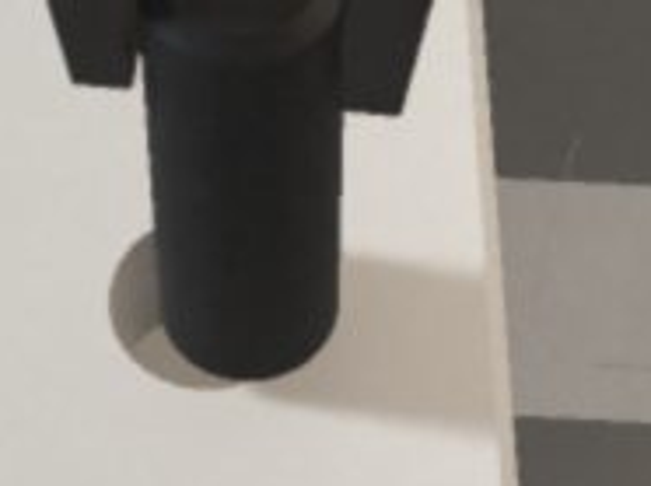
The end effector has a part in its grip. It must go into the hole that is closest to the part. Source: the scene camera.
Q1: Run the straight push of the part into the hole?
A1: Not yet. Move the part 4.2 mm left and 2.3 mm to the far side. Then slide it straight in.

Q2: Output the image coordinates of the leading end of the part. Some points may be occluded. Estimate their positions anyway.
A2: [249, 311]

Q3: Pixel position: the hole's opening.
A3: [209, 300]

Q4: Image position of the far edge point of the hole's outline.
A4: [206, 212]

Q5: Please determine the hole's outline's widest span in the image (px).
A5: 203 px

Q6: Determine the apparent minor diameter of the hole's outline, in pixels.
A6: 176 px

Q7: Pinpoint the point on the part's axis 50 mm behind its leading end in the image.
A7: [243, 41]

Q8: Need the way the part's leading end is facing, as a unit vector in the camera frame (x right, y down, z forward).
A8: [0.04, 0.36, 0.93]

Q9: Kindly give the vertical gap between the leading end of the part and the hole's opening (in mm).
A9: 1.3 mm

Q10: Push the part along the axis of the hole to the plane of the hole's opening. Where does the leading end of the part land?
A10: [249, 317]
